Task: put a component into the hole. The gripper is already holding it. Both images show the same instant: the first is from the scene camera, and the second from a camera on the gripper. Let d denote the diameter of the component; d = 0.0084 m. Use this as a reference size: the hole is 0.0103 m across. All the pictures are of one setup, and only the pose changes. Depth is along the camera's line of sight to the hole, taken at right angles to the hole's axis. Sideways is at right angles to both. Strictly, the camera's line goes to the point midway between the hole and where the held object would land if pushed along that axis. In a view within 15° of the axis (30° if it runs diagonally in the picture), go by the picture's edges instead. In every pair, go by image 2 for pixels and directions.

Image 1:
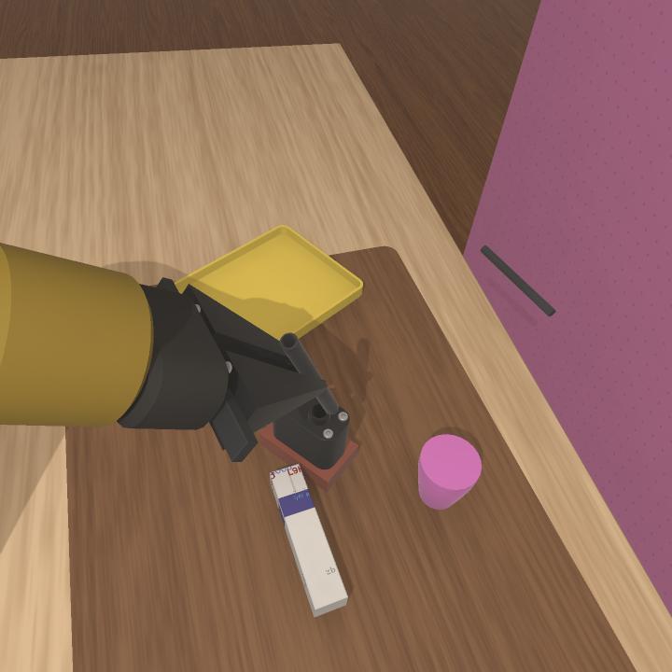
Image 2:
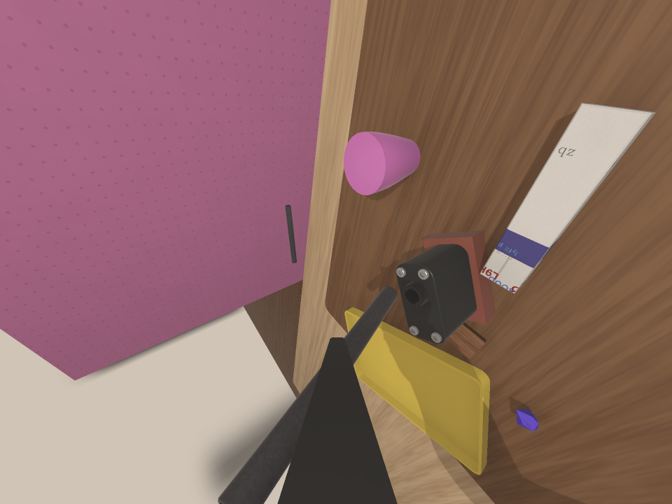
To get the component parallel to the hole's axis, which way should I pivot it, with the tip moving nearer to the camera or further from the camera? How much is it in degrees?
Nearer, 16°
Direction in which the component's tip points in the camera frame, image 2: [0.51, -0.36, 0.78]

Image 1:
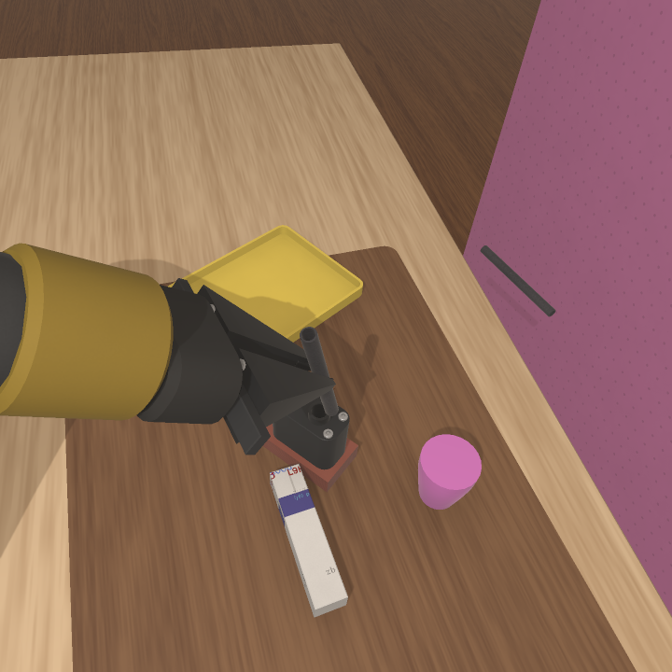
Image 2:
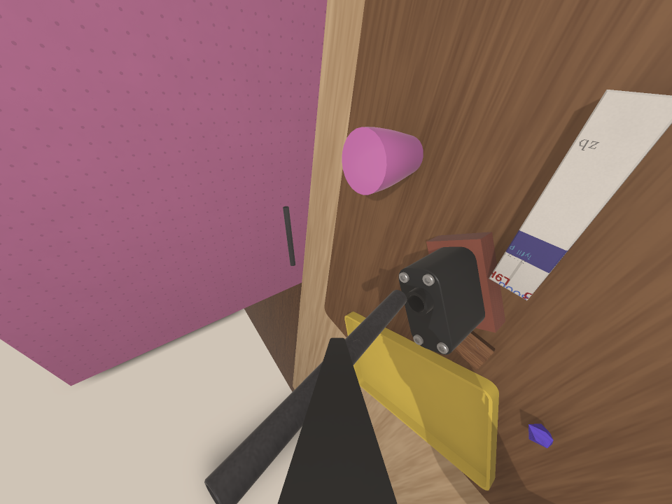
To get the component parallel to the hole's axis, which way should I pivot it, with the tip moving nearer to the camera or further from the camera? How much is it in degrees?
Nearer, 12°
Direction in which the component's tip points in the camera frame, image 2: [0.60, -0.33, 0.73]

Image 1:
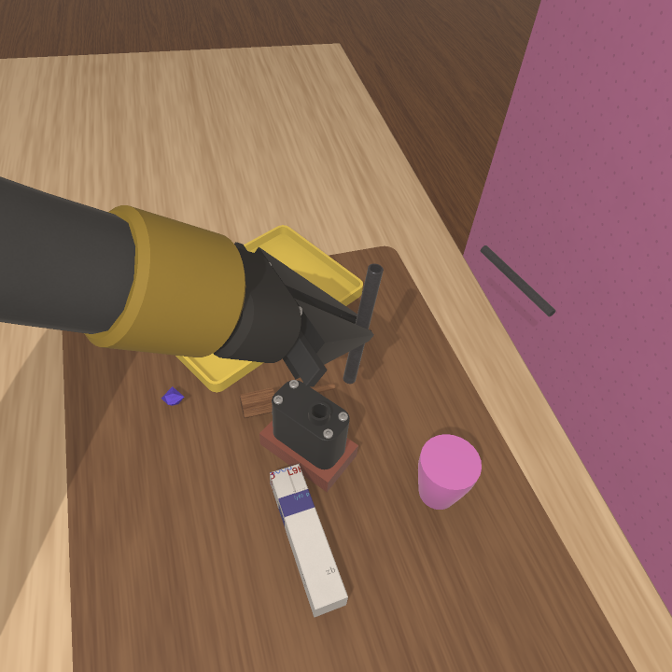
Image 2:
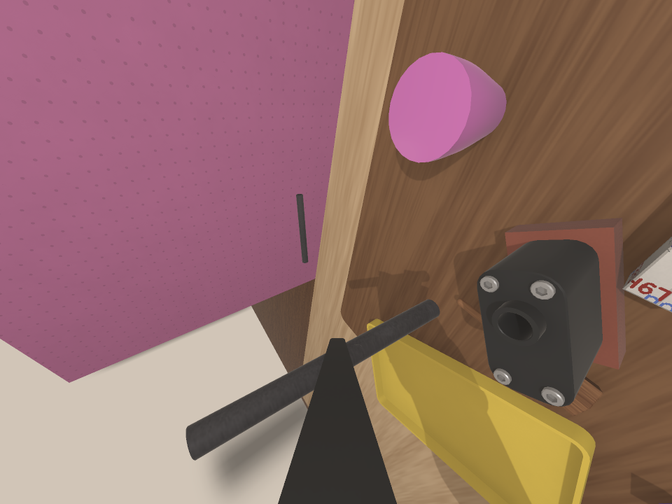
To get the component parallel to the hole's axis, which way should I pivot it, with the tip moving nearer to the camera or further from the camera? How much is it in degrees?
Further, 2°
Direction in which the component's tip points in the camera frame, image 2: [0.85, -0.28, 0.45]

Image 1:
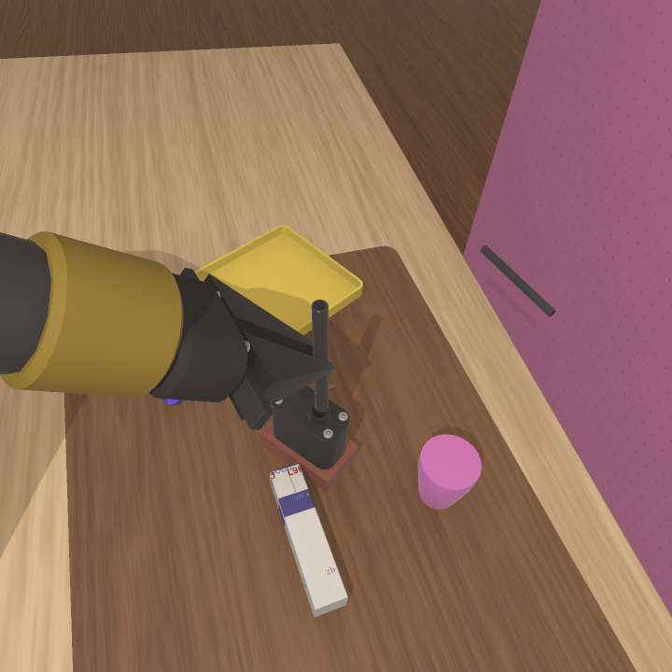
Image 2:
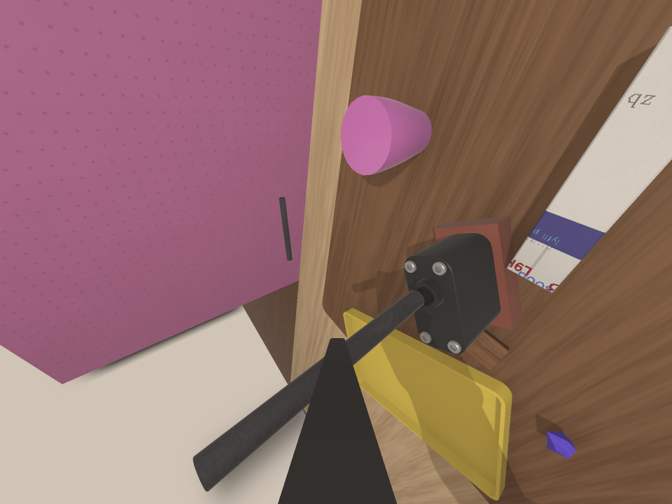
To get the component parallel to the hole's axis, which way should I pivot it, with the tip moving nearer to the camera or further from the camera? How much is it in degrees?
Nearer, 2°
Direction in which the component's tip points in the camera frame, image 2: [0.74, -0.35, 0.58]

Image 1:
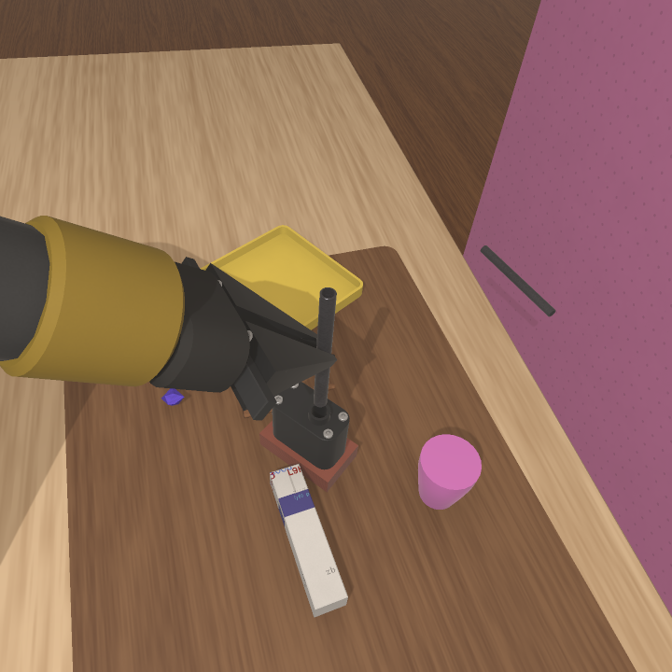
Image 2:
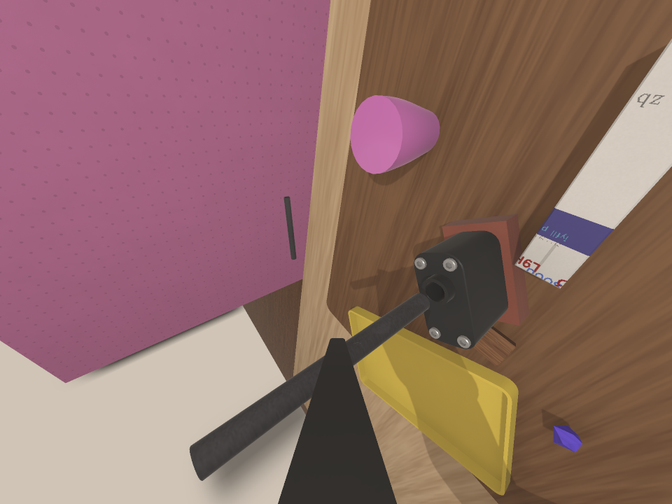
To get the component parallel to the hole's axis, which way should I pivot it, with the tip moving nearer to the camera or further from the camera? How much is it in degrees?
0°
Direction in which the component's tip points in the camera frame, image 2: [0.78, -0.33, 0.54]

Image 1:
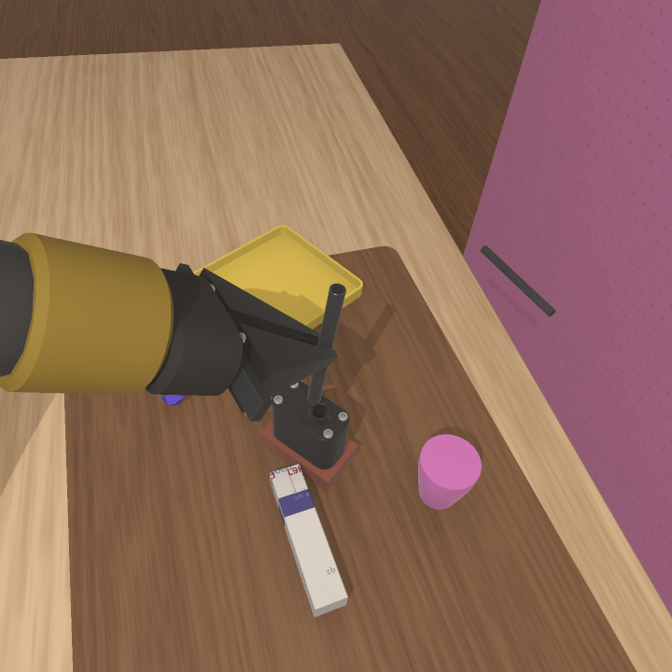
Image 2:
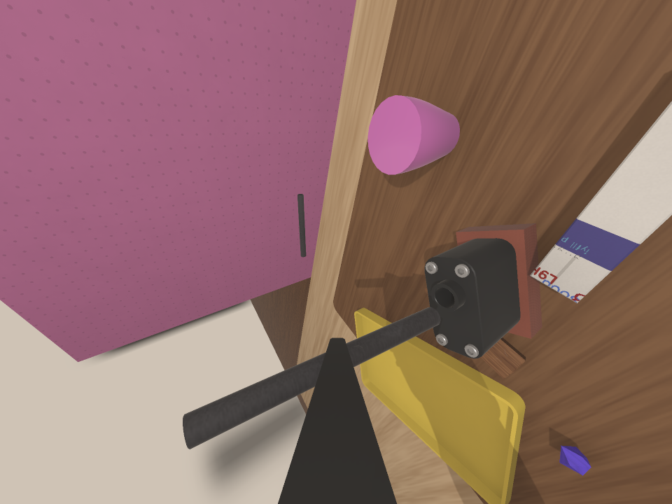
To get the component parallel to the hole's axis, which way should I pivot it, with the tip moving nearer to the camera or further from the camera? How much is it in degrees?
0°
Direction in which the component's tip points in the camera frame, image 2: [0.86, -0.20, 0.47]
